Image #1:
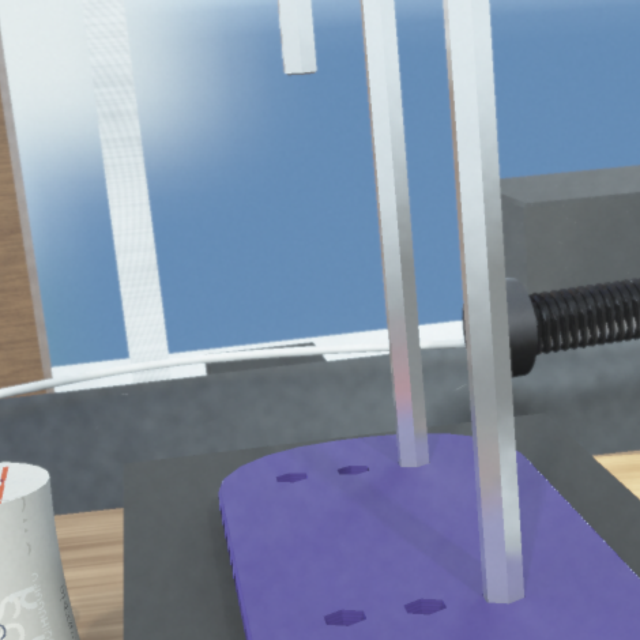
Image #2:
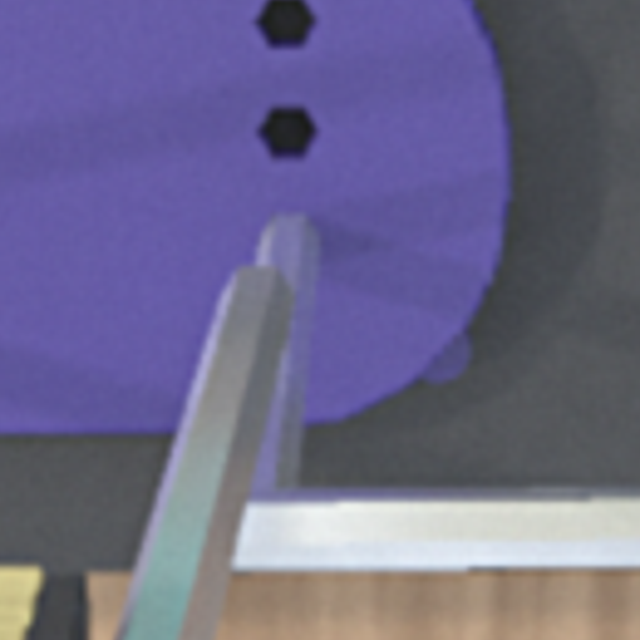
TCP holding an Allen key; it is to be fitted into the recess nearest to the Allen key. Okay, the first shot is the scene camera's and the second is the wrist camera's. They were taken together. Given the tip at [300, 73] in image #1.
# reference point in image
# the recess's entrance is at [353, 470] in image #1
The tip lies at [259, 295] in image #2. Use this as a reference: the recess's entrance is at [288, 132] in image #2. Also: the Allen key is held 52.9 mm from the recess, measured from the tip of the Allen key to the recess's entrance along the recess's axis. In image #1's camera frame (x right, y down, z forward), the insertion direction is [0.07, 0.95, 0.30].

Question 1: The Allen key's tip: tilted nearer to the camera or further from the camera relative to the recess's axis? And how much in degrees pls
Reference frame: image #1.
further, 2°
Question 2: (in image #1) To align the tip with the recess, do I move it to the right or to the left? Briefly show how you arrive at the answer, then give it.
Tip at [300, 73], recess at [353, 470]
Gap along the axis ≈ 52.9 mm
Pushed straight in, it lands at [338, 471]
Its miss has a component of 15.0 px to the left
Scale that way ≈ 7.3 px/mm
Offset = 15.0 / 7.3 = 2.1 mm
Answer: right
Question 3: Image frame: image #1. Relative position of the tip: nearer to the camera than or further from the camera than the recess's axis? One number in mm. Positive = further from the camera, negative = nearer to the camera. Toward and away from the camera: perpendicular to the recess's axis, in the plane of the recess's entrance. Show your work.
Image #1: tip at [300, 73], recess at [353, 470]
Image #2: tip at [259, 295], recess at [288, 132]
Let g be the gap along the axis, d the offset away from image #1's camera, and s the offset to the right in image #1
s ≈ -2.1 mm
In image #1 it looks 50.7 mm out along the axis: 0.96 g + 0.28 d = 50.7
In image #2 it looks -0.3 mm across the axis (right is positive): 1.0 d + 0.05 s = -0.3
Solving: g = 52.9 mm, d = -0.2 mm
Answer: -0.2
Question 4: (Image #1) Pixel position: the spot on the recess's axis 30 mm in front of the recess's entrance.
[333, 252]
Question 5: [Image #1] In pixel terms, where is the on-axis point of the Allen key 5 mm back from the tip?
[296, 32]
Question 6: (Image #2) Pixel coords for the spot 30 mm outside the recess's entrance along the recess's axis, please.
[273, 233]
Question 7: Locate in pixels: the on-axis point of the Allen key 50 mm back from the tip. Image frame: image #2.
[177, 592]
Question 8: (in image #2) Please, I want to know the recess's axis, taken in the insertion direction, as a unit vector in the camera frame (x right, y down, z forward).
[0.00, -0.21, 0.98]
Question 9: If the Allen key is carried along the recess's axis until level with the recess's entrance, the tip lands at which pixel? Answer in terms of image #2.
[288, 105]
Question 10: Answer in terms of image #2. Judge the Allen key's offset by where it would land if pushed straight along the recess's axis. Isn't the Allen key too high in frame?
Yes
